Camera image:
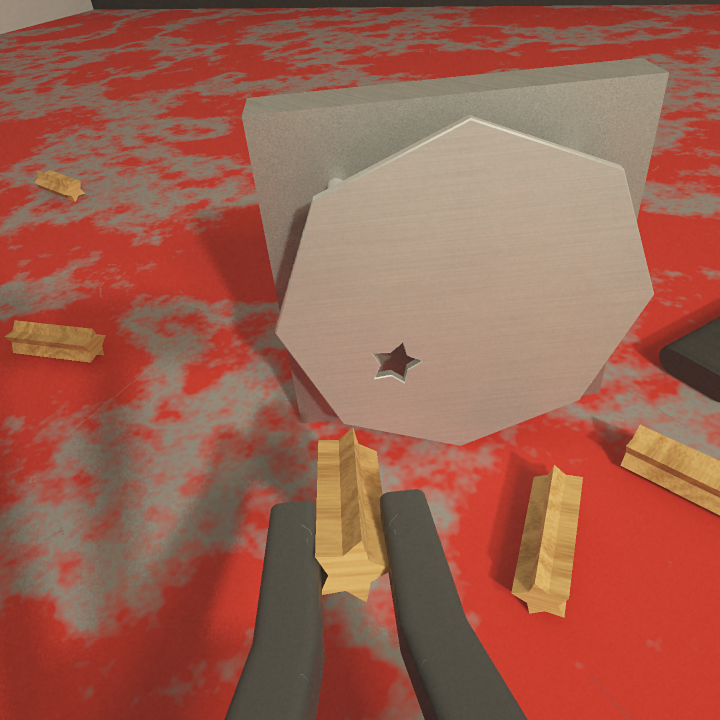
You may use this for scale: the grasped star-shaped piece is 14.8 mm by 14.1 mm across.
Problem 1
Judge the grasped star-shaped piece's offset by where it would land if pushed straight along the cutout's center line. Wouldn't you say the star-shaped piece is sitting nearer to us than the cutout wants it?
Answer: Yes
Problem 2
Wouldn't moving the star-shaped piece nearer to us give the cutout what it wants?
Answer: No
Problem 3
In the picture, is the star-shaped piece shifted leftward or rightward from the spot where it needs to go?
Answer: It's shifted leftward.
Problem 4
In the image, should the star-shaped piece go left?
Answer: No
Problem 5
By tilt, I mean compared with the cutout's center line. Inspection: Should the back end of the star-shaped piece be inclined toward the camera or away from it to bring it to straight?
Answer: The back end should be inclined 15° away from the camera.
